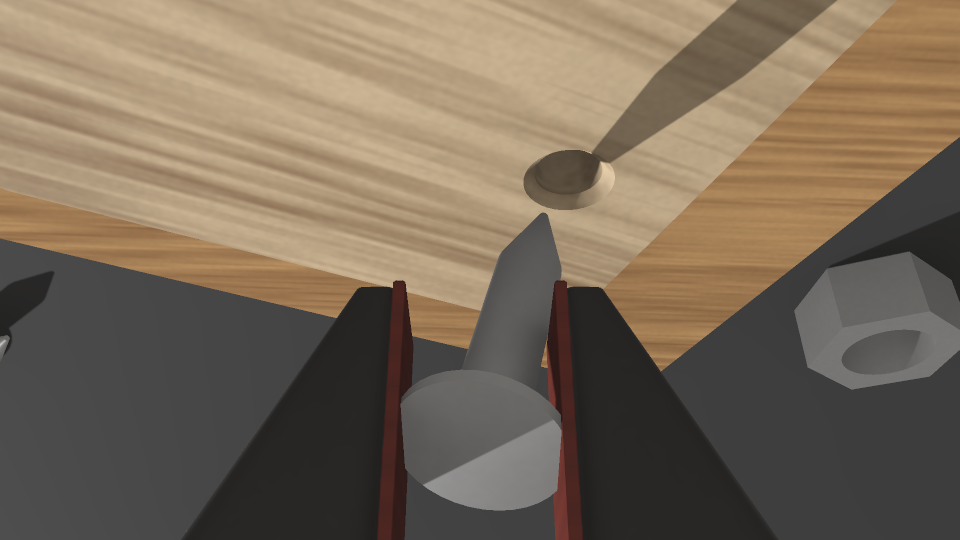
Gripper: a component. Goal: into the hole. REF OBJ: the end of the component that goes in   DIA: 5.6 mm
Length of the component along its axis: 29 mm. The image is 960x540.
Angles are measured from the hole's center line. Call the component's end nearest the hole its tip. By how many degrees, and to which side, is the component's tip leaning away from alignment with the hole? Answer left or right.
10 degrees, right

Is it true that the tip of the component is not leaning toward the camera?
Yes

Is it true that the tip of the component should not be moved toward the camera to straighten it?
No

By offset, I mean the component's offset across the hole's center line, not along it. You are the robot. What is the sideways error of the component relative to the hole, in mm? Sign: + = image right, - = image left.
-3 mm

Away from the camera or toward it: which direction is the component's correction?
Toward the camera.

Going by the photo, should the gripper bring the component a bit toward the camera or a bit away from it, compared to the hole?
A bit toward the camera, 3 mm.
